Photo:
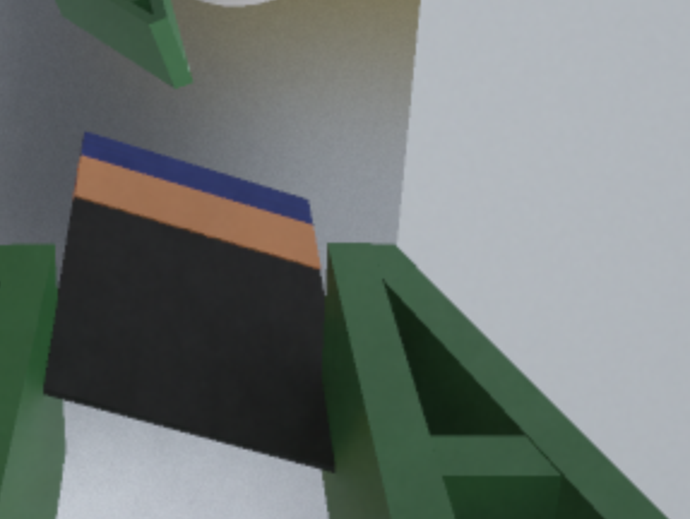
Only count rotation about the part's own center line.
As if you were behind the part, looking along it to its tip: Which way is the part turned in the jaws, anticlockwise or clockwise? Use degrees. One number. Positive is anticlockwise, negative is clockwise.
-20
